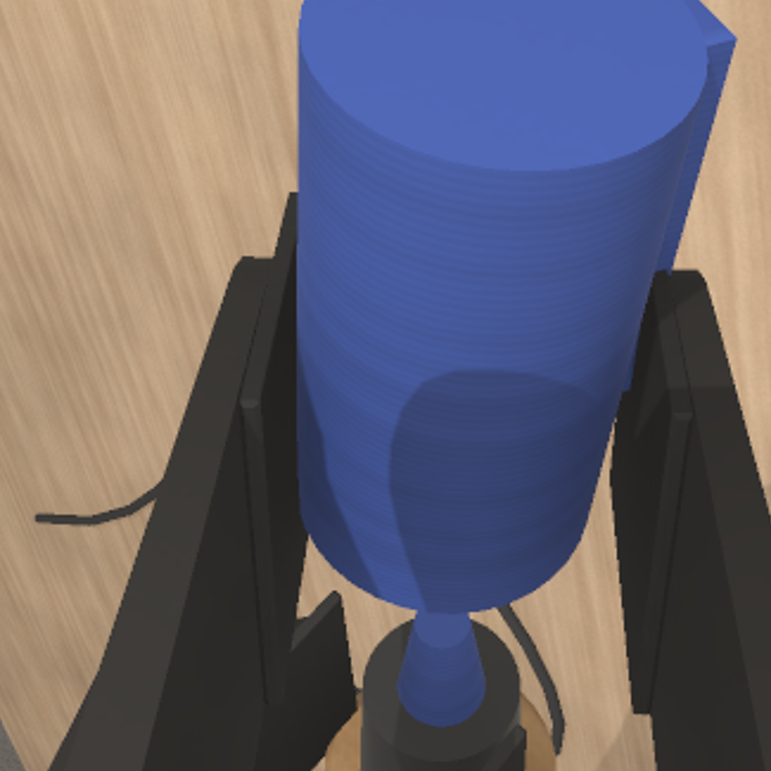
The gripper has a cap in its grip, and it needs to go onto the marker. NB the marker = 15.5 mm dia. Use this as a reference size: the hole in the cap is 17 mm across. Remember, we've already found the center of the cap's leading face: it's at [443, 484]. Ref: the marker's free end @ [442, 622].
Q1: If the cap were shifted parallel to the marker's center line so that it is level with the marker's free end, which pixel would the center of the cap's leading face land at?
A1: [441, 664]
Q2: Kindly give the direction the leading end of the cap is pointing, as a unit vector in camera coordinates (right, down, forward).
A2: [-0.09, 0.70, 0.71]
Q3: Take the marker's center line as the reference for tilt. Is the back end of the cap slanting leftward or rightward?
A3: It slants rightward.
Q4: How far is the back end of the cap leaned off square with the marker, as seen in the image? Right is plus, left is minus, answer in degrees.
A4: 4°
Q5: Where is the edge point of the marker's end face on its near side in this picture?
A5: [442, 648]
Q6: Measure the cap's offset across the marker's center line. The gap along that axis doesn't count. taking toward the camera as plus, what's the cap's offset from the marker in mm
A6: +3.8 mm
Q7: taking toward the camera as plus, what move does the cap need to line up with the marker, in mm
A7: -3.8 mm
